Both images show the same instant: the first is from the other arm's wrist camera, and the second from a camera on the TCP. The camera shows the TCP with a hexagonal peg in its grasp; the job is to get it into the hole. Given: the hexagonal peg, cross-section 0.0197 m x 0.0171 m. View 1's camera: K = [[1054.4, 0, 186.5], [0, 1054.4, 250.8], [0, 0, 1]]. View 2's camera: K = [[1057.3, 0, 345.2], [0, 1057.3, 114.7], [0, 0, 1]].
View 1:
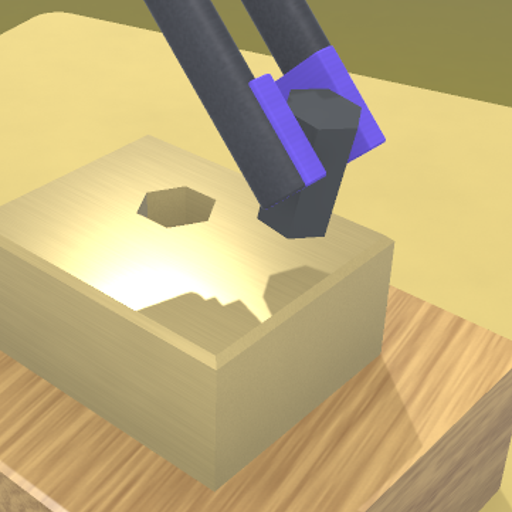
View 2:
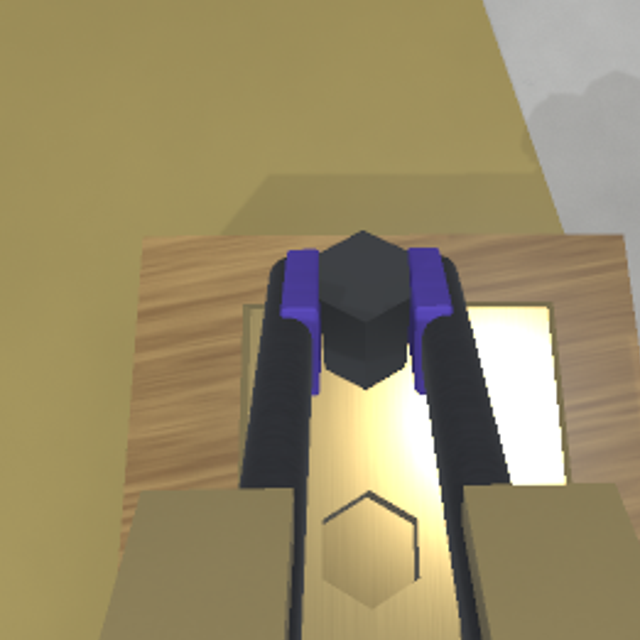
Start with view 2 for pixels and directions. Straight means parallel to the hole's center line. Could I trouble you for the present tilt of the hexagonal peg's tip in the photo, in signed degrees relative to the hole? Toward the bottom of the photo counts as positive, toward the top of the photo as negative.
+10.5°
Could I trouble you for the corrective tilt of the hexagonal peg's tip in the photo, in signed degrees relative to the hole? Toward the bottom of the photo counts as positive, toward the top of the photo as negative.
-10.5°
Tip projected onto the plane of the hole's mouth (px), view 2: (362, 360)
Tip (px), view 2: (364, 346)
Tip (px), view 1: (293, 216)
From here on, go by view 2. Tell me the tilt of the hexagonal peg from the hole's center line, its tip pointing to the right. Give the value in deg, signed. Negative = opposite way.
2.5
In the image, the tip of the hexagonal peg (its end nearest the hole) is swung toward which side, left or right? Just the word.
right
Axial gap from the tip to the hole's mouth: 12.4 mm
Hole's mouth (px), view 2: (370, 548)
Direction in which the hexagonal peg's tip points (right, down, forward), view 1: [-0.16, 0.77, 0.62]
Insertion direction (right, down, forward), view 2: [-0.03, 0.45, 0.89]
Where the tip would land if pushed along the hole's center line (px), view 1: (290, 257)
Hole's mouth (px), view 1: (176, 206)
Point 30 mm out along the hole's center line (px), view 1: (175, 107)
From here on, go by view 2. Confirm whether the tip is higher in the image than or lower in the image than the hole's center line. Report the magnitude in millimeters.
Higher, 38.9 mm
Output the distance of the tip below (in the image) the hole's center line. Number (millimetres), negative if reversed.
-38.9
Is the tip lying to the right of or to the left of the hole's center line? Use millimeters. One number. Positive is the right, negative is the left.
-1.4
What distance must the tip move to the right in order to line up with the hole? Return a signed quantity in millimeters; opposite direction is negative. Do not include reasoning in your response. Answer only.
1.4
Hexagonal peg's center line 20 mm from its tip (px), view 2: (364, 302)
